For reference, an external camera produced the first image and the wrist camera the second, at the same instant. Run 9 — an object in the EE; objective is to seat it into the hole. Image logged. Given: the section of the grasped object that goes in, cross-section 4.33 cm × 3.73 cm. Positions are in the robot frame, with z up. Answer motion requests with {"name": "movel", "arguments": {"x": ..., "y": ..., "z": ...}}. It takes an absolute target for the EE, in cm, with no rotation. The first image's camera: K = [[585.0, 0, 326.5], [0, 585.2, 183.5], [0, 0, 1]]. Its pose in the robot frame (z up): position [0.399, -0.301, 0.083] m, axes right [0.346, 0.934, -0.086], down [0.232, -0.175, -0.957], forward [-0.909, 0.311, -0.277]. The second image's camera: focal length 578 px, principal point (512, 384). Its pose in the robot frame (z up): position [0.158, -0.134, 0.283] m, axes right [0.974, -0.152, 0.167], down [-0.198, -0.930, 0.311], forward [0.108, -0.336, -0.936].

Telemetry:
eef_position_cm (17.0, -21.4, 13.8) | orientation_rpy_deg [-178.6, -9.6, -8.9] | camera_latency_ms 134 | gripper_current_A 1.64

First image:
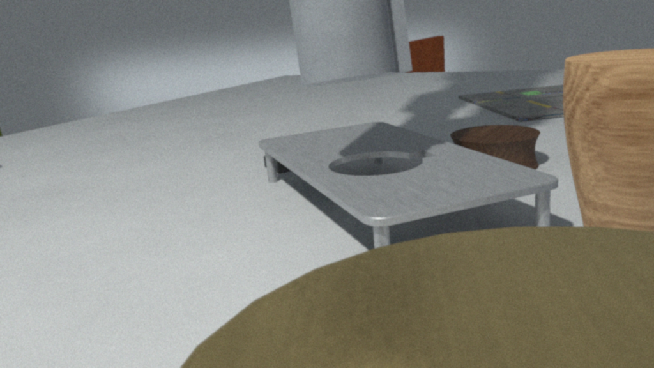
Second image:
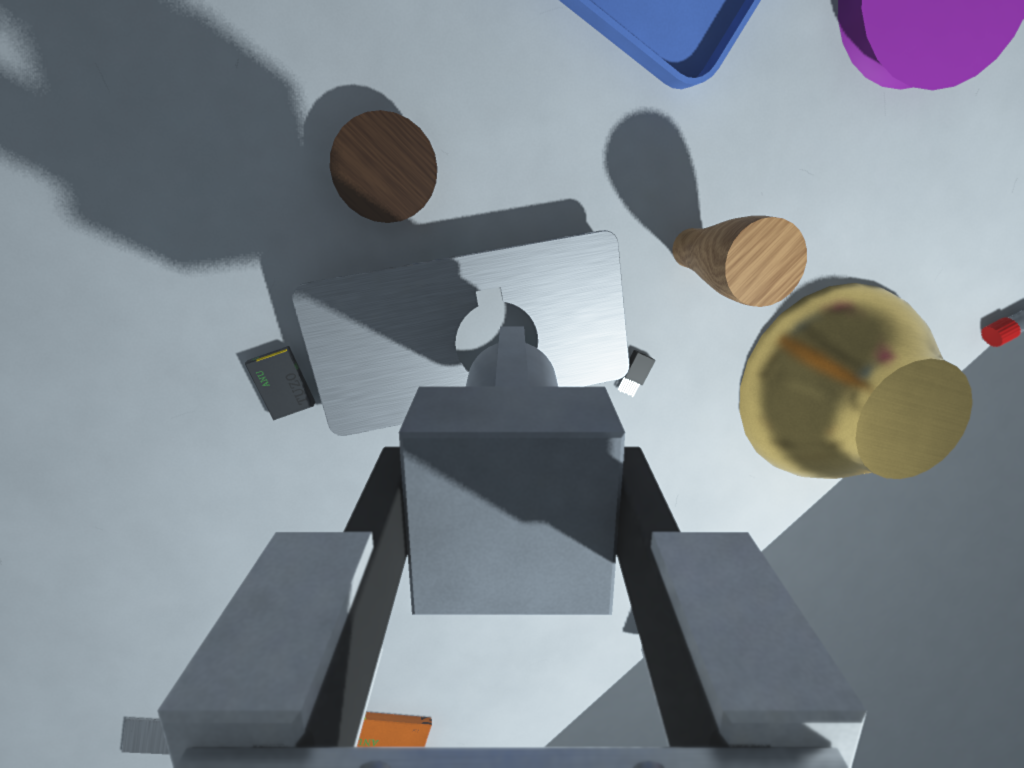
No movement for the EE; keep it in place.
{"name": "movel", "arguments": {"x": 17.0, "y": -21.4, "z": 13.8}}
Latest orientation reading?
[-178.6, -9.6, -8.9]
